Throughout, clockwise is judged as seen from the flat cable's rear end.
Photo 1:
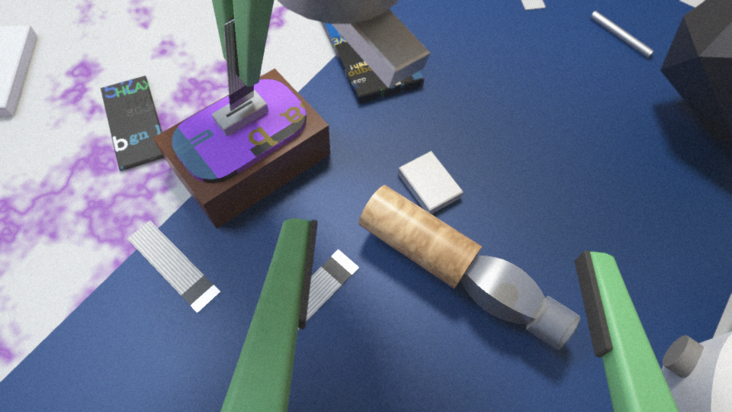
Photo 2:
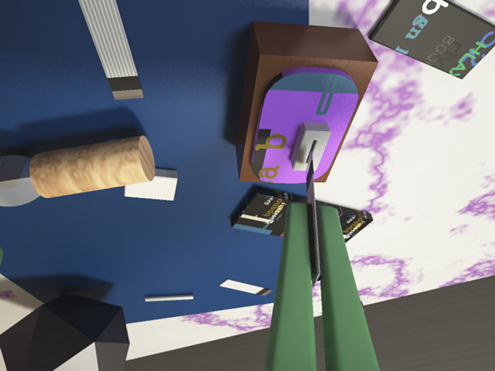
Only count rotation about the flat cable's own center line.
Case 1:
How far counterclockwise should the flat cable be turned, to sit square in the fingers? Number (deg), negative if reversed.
-6
